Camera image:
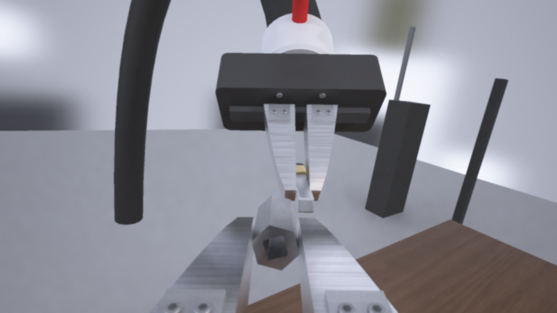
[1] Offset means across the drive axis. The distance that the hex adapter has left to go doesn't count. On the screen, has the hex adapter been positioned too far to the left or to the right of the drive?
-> It has been positioned too far to the left.

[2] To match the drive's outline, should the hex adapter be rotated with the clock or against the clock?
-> with

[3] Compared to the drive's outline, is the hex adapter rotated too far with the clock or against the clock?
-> against

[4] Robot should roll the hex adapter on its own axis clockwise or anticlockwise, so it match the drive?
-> clockwise
